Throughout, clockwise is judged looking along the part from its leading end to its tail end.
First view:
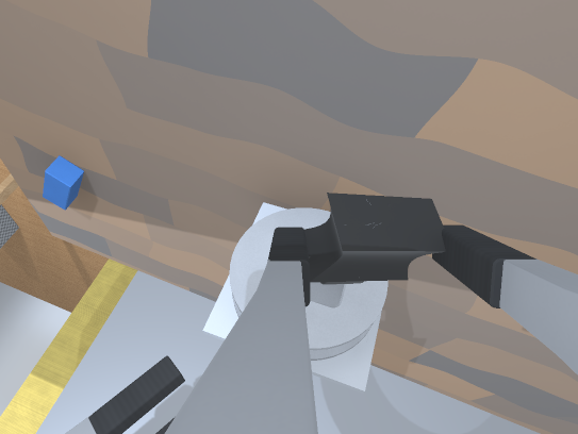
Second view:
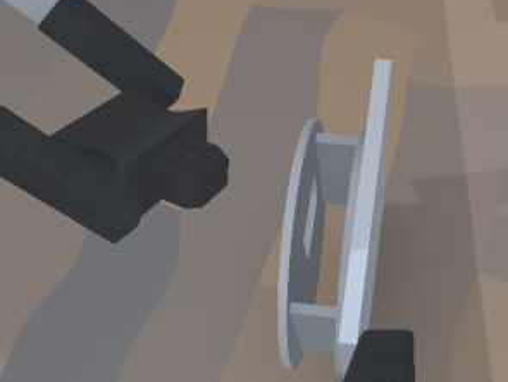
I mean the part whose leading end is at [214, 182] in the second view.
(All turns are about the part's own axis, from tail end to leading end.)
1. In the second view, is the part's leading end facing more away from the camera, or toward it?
toward
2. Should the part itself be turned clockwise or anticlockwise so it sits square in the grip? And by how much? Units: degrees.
anticlockwise, 10.4 deg
